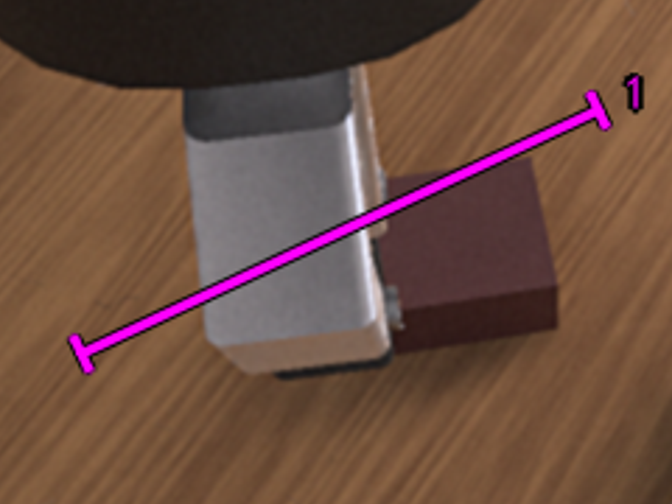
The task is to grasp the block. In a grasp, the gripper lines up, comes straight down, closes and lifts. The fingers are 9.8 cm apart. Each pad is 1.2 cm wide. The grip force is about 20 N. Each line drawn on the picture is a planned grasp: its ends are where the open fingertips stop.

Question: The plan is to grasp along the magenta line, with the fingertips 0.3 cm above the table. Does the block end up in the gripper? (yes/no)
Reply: no
